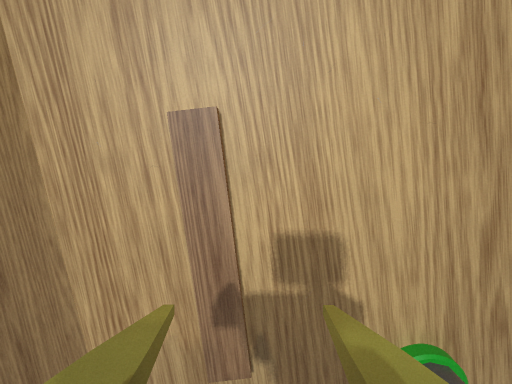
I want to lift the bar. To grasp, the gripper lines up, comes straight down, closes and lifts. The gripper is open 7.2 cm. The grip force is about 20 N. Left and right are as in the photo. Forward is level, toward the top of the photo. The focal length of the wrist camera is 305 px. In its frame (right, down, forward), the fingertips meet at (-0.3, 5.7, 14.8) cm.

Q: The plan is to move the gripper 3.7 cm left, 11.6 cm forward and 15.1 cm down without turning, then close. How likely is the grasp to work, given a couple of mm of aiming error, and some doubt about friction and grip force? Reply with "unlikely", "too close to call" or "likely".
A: unlikely
